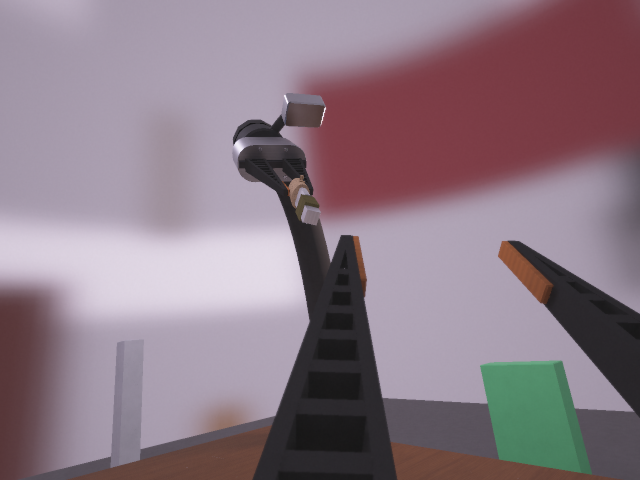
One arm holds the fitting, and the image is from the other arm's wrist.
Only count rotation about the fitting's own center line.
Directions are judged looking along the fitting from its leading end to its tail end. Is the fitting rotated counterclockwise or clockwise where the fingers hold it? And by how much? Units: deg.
clockwise, 14.7 degrees
